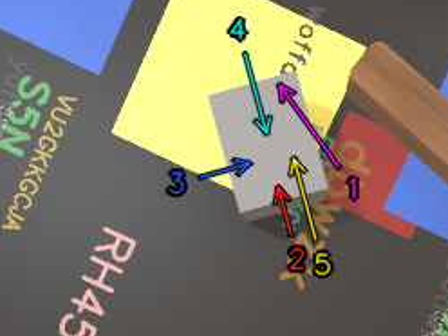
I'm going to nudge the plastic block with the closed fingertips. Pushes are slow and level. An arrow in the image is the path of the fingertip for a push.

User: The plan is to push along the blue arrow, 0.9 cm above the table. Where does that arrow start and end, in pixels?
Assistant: From (200, 177) to (249, 163)

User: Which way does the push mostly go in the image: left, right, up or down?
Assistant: right

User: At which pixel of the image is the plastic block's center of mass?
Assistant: (269, 151)

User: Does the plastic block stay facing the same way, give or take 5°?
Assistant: Yes.
